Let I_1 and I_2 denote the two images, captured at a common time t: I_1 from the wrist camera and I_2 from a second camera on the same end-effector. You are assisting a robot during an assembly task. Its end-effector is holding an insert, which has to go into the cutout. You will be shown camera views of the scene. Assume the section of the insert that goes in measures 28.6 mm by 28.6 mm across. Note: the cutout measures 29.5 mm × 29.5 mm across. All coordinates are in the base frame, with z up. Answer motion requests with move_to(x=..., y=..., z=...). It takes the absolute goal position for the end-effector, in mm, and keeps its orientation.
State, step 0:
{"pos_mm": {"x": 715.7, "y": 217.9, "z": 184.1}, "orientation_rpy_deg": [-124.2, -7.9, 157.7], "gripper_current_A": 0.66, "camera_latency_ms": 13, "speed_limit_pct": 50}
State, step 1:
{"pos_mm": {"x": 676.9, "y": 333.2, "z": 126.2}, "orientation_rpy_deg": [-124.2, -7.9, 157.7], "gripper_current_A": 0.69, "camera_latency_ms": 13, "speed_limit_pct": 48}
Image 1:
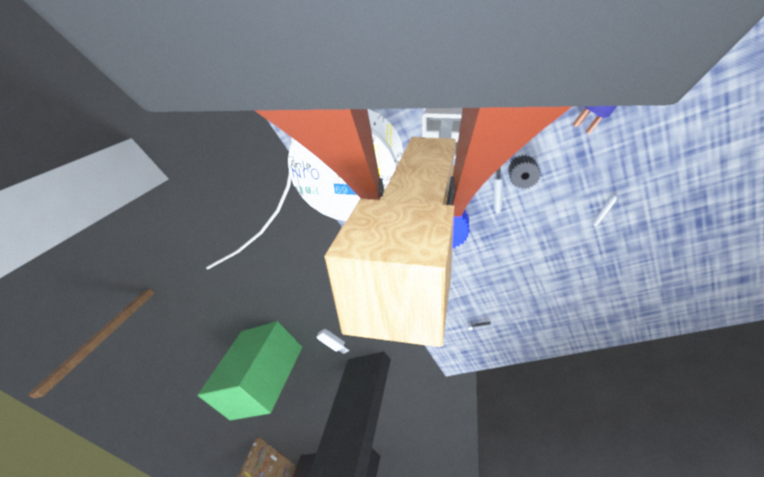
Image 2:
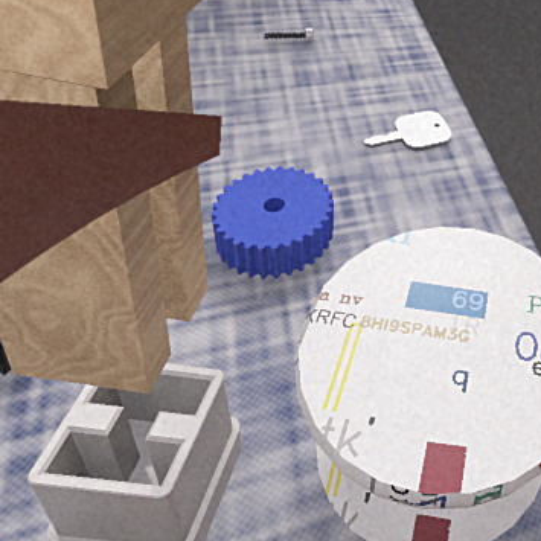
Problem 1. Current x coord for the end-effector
676.9
